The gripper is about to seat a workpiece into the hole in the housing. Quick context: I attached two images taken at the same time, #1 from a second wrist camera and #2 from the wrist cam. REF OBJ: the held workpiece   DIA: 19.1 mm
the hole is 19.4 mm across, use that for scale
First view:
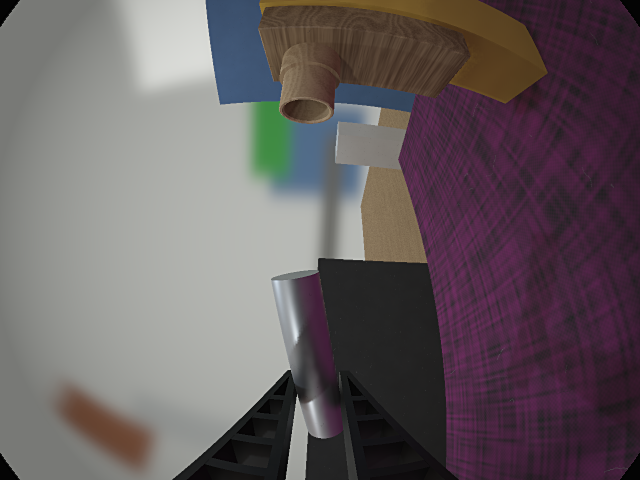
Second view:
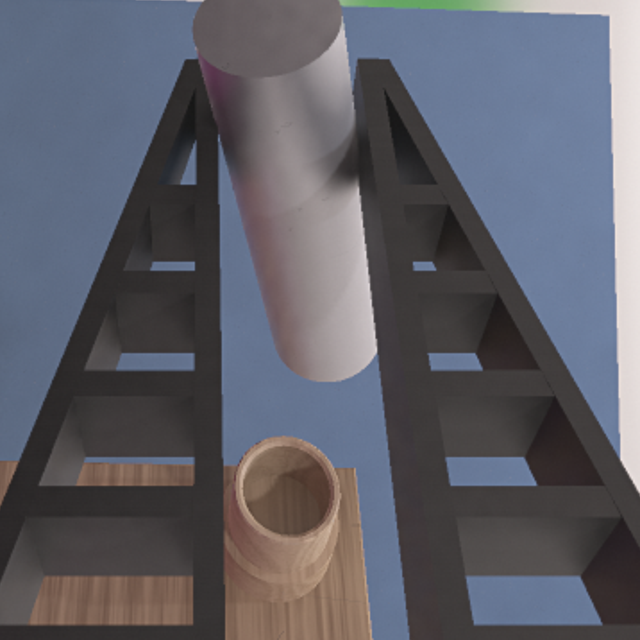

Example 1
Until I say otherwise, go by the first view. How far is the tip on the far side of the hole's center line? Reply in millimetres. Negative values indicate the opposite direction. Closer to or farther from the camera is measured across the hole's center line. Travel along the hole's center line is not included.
0.0
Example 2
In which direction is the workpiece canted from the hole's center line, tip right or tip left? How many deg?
left, 13 deg
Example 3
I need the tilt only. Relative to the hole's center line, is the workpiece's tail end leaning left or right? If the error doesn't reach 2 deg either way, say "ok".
right
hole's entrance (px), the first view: x=306, y=112
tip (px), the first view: x=294, y=275
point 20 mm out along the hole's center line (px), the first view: x=302, y=154
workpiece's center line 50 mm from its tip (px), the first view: x=316, y=382
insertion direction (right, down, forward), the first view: [0.06, -1.00, -0.01]
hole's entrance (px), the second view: x=286, y=487
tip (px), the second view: x=326, y=330
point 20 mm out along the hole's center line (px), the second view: x=296, y=448
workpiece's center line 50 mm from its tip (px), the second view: x=293, y=157
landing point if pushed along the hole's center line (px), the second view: x=286, y=487
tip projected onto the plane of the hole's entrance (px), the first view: x=306, y=112
